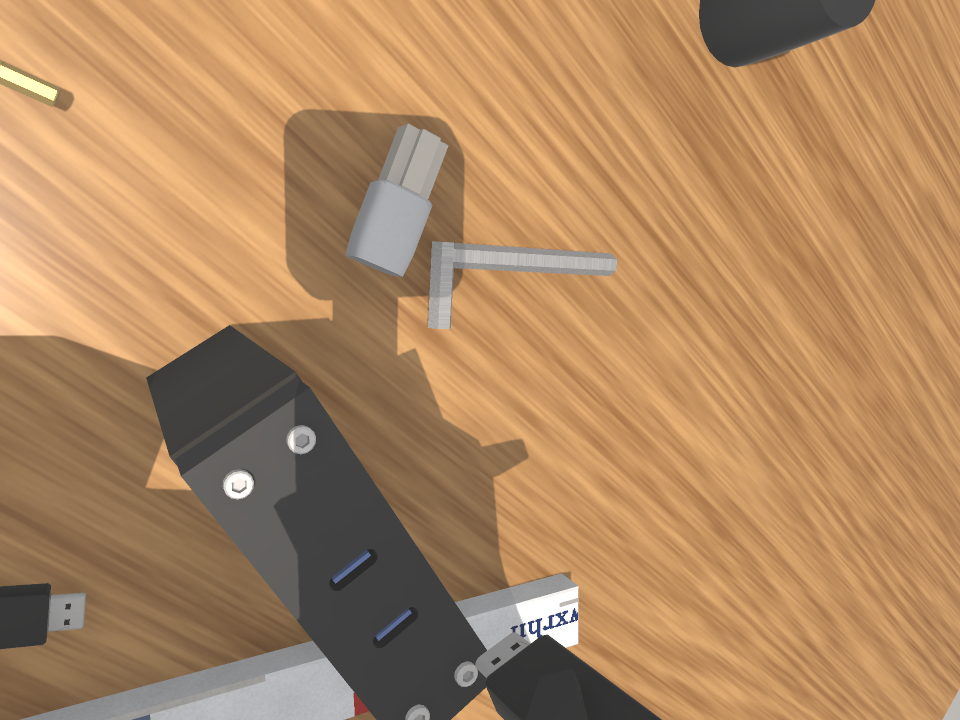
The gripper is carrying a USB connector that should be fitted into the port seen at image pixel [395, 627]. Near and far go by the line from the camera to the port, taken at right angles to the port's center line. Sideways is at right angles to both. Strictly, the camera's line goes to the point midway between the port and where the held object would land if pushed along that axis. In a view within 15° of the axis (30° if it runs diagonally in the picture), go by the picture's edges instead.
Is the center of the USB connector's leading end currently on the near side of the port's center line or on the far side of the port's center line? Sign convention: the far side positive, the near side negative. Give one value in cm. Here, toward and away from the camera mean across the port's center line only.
0.83
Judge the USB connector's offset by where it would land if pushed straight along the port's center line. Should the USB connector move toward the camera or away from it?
toward
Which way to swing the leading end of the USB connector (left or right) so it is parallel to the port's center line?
right
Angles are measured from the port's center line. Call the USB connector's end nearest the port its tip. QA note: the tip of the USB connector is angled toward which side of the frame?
Left
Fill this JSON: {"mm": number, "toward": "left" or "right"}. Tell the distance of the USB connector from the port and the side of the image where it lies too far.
{"mm": 9.4, "toward": "right"}
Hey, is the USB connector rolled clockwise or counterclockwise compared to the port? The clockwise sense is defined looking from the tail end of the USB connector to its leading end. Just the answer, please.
clockwise
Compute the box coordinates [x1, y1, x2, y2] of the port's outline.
[373, 607, 418, 648]
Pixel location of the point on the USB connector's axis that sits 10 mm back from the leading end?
[533, 681]
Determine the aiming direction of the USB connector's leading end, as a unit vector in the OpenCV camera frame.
[-0.49, -0.10, 0.87]
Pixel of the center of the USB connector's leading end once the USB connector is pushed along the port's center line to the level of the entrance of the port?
[466, 617]
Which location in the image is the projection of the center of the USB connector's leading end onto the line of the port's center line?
[422, 662]
